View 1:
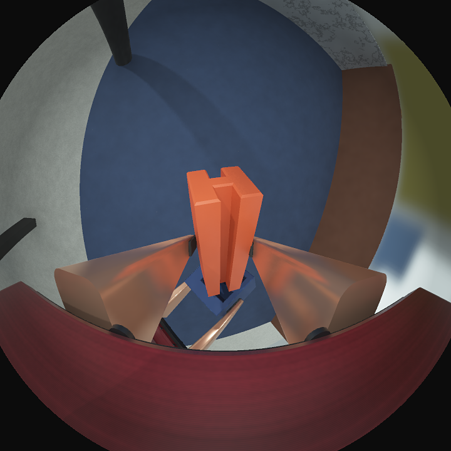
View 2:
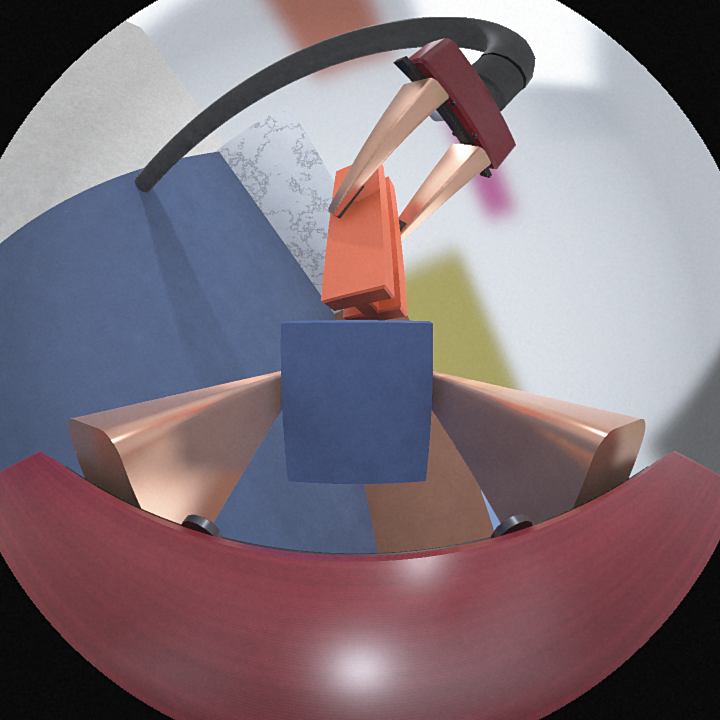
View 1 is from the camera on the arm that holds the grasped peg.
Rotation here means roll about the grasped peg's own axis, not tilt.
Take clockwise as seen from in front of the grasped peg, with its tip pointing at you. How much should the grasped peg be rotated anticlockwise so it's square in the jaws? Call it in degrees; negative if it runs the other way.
17
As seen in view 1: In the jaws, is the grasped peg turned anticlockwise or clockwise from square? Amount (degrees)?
anticlockwise, 17°
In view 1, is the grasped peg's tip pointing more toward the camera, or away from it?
away
